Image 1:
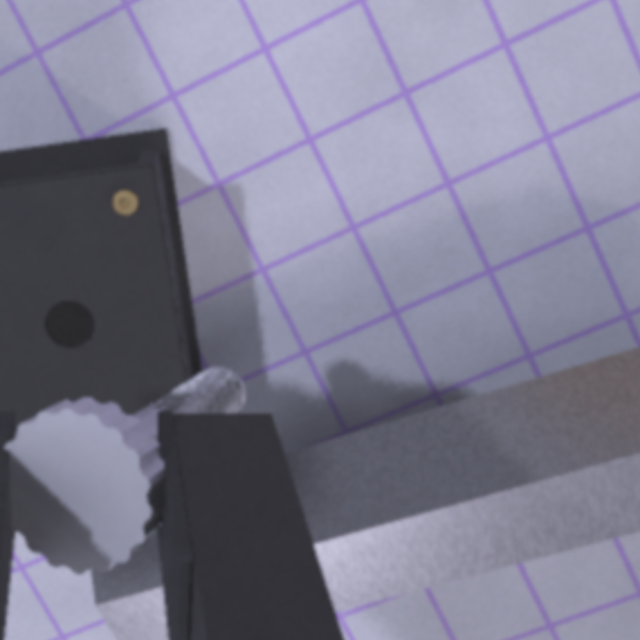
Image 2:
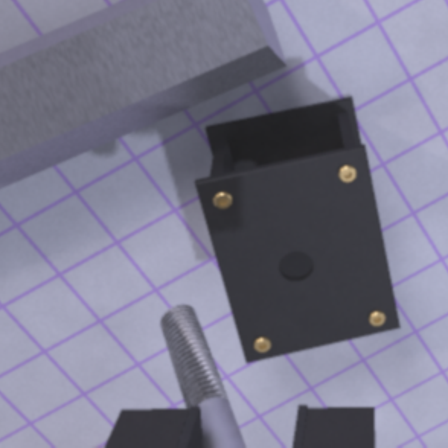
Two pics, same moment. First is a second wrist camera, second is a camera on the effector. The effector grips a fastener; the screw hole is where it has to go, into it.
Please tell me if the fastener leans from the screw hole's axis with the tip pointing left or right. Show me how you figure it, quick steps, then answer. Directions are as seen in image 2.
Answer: Tip at (177, 317)
30 mm back along its center line: (215, 425)
If it were straight, that would be at (159, 420)
The difference has a component of 55.1 px right
At about 5.55 px/mm, that's 55.1 / 5.55 = 9.9 mm
Its rear end leans asin(9.9 / 30) = 19° that way, so its tip points left
Answer: left
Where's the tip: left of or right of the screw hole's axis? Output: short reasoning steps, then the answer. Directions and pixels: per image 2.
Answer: Tip at (177, 317), screw hole at (296, 266)
Gap along the axis ≈ 19.9 mm
Pushed straight in, it lands at (187, 266)
Its miss has a component of 109.2 px left
Scale that way ≈ 4.16 px/mm
Offset = 109.2 / 4.16 = 26.2 mm
Answer: left
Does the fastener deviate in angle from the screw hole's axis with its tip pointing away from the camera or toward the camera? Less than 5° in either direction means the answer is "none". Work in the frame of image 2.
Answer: toward
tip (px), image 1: (221, 391)
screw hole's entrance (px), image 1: (69, 324)
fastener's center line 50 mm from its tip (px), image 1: (75, 489)
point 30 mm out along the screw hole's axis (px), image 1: (40, 394)
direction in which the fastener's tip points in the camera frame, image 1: [0.43, -0.12, 0.89]
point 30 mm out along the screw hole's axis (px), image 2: (300, 346)
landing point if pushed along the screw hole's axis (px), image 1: (223, 345)
